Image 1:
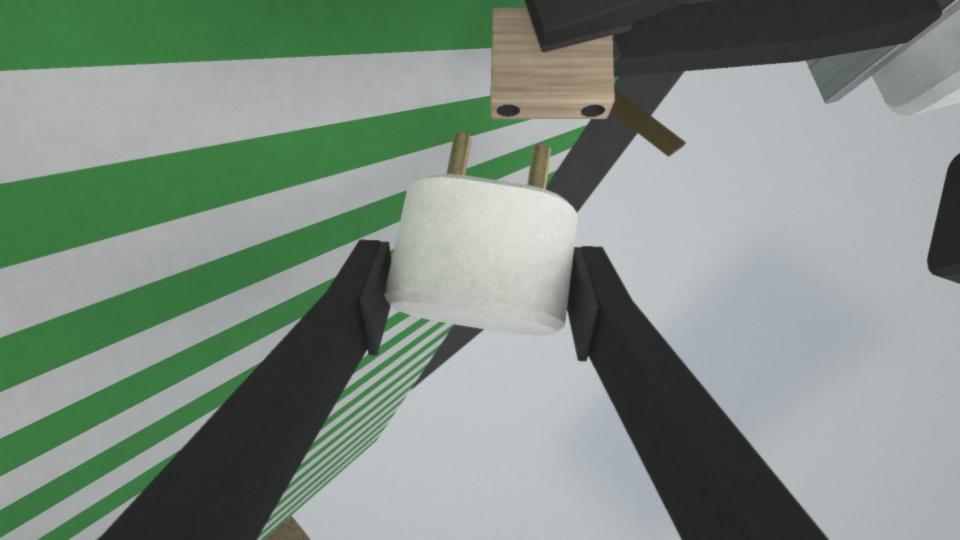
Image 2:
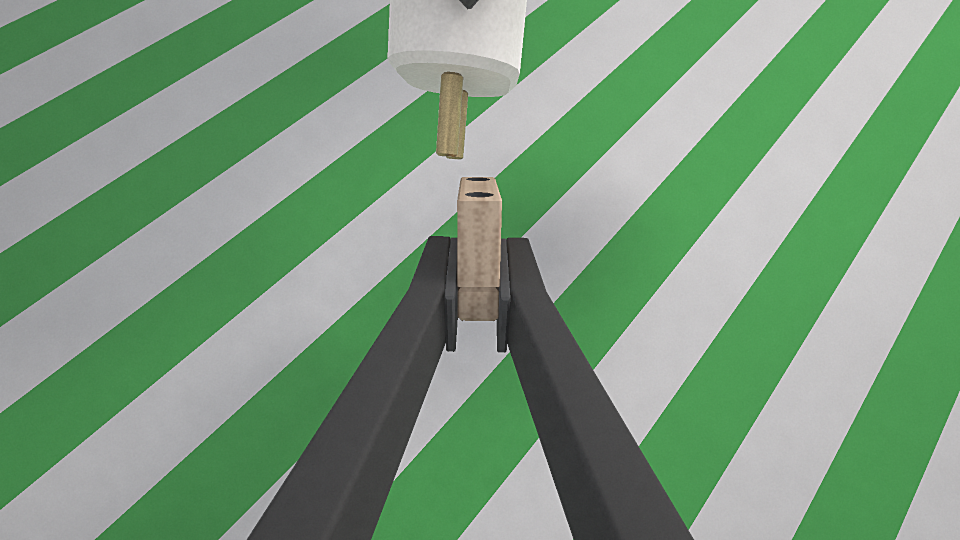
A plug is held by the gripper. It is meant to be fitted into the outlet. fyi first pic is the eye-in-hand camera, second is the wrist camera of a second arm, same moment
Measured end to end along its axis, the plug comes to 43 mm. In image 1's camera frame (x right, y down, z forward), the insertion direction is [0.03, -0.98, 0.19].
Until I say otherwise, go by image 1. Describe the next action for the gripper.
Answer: Tilt the plug's rear end 7° to the right and 5° away from the viewer, pivoting on its leading end. Turn it 3° anticlockwise, as seen from its rear end. Shift the plug 10.9 mm to the right and 5.6 mm toward the viewer. Then push it straight in.
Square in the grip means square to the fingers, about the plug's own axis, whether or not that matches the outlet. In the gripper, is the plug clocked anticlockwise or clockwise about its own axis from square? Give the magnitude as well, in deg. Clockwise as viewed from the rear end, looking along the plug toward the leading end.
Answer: 0°
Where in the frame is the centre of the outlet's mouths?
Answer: (550, 110)
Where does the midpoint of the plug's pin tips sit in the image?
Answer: (502, 141)
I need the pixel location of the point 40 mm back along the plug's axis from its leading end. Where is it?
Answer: (475, 305)
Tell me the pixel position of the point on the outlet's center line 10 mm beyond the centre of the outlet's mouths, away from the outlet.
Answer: (550, 152)
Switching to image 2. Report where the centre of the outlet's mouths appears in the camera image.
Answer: (478, 186)
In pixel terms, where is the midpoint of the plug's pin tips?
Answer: (450, 157)
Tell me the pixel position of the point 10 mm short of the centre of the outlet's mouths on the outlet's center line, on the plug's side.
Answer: (479, 135)
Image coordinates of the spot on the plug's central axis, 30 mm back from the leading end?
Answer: (461, 10)
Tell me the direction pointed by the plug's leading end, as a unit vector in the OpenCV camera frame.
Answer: [-0.09, 0.97, 0.21]
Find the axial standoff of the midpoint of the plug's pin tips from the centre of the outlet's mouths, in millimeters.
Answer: 4.5 mm
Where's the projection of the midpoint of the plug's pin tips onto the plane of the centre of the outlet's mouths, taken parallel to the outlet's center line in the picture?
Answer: (450, 178)
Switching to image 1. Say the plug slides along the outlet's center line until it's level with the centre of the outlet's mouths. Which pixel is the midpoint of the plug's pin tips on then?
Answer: (502, 124)
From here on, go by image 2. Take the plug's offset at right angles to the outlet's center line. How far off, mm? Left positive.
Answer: 5.9 mm
